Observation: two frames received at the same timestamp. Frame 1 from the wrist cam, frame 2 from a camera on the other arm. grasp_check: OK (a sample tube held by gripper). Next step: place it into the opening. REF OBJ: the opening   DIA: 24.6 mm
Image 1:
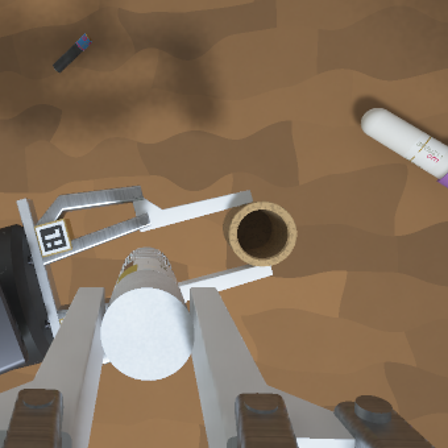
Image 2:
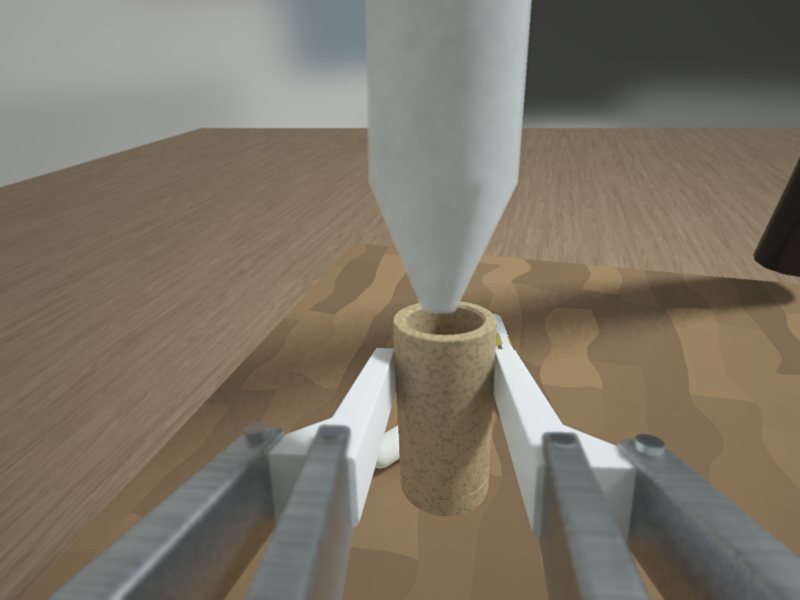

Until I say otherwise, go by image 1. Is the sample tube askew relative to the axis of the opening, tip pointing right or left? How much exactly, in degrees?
left, 6 deg
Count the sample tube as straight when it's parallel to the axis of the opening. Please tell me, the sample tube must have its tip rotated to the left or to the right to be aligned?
To the right.
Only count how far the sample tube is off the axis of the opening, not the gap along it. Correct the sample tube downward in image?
No
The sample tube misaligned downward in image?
Yes
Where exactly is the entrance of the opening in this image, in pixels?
(262, 234)
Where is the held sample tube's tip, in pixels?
(146, 266)
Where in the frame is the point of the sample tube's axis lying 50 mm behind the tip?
(146, 282)
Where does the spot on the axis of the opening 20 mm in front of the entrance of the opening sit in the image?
(267, 236)
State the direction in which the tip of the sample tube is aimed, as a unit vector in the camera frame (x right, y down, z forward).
[0.09, -0.05, 0.99]
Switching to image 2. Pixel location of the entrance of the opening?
(444, 317)
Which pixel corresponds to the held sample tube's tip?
(438, 308)
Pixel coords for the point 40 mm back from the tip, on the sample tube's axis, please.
(446, 20)
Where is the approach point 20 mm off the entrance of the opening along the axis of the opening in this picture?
(444, 256)
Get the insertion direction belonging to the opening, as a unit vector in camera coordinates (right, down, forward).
[0.03, 0.94, 0.35]
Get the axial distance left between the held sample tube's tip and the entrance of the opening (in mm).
25.3 mm
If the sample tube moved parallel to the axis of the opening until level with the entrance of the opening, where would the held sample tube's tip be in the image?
(439, 437)
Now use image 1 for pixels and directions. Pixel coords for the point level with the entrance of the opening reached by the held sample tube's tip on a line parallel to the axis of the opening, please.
(151, 260)
